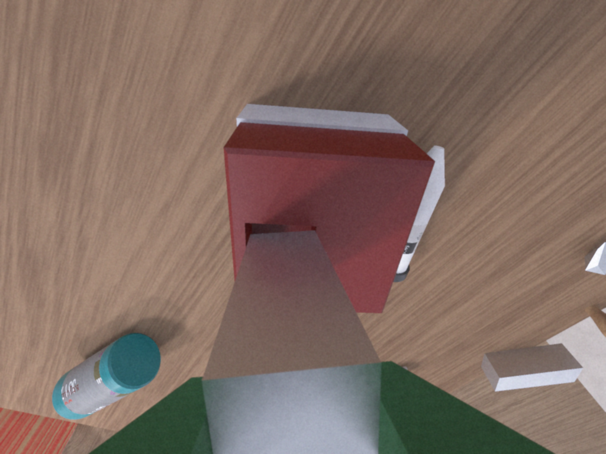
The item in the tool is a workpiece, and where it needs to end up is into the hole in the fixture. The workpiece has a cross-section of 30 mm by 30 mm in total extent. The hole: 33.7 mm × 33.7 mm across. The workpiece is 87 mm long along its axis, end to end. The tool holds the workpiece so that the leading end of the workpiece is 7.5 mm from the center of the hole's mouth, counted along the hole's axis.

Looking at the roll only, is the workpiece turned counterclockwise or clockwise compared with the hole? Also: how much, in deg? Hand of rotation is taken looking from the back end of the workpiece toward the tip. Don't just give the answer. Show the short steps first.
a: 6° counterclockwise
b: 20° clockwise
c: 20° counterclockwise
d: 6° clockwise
Across its tip, its midline runs from (253, 264) to (315, 260)
Matched to the hole, that would run from (253, 261) to (315, 263)
So it's rolled about 6° counterclockwise
=> a
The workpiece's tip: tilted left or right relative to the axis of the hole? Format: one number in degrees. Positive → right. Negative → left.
-2
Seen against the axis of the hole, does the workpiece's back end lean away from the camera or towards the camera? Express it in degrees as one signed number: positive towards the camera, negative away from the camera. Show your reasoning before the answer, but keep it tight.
If it were straight, the workpiece would be seen about 41° from end-on
It's seen about 21° from end-on
Its back end leans 41 - 21 = 20° towards the camera, so its tip points away from the camera
=> 20
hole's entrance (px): (279, 252)
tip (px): (284, 262)
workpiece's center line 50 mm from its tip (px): (289, 321)
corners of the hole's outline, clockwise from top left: (244, 222), (316, 226), (310, 278), (247, 275)
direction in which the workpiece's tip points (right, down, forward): [-0.09, -0.25, 0.97]
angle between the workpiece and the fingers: 2°
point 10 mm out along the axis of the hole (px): (278, 265)
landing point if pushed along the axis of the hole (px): (285, 252)
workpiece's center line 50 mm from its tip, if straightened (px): (280, 361)
